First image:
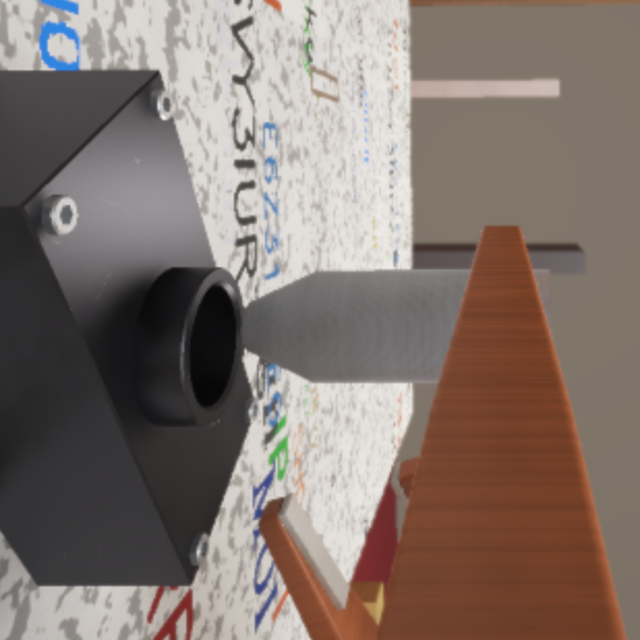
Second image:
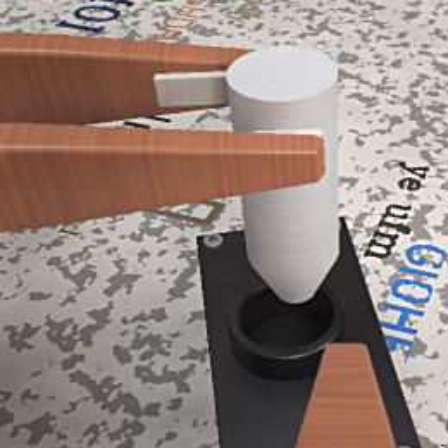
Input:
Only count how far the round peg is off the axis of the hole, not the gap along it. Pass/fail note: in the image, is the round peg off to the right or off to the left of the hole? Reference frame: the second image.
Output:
Off to the right
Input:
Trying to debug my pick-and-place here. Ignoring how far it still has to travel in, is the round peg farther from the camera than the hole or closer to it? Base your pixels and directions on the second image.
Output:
Farther
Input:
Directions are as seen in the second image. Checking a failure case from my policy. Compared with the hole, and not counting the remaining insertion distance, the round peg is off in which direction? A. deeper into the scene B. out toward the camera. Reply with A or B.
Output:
A
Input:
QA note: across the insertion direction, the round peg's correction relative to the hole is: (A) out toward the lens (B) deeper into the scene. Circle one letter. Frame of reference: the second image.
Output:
A
